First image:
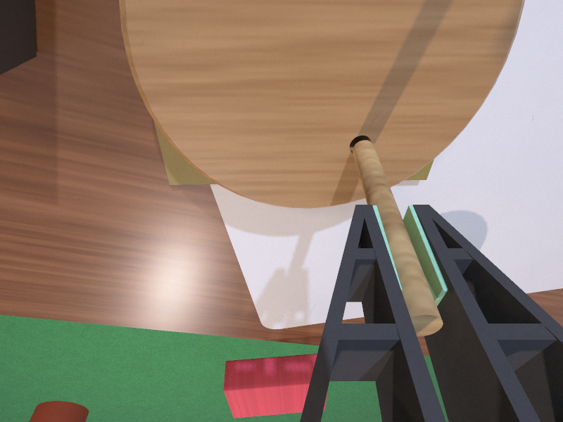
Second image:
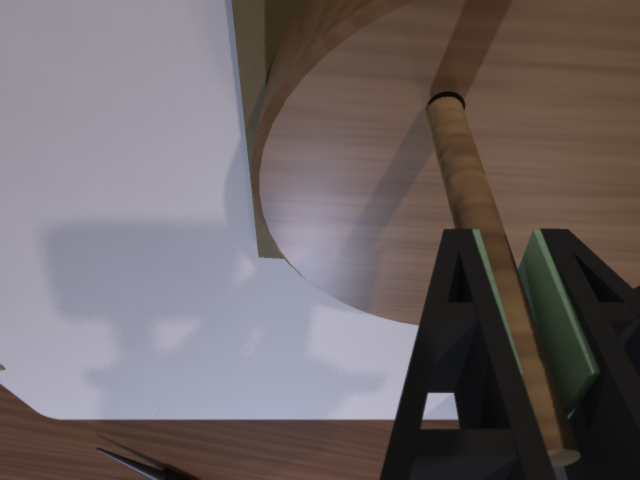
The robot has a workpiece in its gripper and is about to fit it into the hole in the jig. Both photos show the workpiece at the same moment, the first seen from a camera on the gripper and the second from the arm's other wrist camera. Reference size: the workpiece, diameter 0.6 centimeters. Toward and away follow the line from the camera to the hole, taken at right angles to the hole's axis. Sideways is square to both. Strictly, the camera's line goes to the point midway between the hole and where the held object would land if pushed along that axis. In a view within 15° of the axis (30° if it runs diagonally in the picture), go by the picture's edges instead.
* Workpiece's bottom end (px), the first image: x=363, y=149
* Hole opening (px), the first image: x=360, y=145
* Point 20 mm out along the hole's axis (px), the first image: x=381, y=184
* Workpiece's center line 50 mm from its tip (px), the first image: x=411, y=294
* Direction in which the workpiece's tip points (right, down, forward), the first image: [0.03, -0.63, 0.77]
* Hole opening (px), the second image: x=445, y=107
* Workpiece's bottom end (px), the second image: x=444, y=112
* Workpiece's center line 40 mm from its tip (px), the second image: x=506, y=321
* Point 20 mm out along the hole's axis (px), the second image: x=457, y=191
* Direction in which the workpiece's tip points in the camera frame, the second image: [-0.03, -0.76, 0.65]
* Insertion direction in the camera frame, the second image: [0.06, -0.76, 0.65]
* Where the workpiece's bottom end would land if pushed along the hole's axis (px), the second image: x=443, y=105
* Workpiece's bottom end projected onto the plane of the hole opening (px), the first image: x=361, y=146

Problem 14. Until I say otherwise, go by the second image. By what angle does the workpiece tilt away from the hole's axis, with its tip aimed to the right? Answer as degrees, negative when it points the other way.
-5

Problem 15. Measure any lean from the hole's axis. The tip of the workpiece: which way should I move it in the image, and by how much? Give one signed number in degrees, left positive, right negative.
-5°

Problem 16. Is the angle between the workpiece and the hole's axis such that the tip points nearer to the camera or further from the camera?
Nearer

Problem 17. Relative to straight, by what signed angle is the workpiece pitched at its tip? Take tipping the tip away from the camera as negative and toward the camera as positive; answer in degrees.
+2°

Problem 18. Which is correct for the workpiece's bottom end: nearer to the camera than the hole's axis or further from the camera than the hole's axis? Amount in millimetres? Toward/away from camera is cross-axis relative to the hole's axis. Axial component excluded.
Nearer, 1 mm

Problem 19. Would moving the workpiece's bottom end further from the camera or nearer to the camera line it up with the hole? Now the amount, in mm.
Further, 1 mm

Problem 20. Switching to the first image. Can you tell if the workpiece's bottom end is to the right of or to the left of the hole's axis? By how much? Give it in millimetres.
0 mm

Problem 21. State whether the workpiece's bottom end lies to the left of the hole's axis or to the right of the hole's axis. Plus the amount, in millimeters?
0 mm
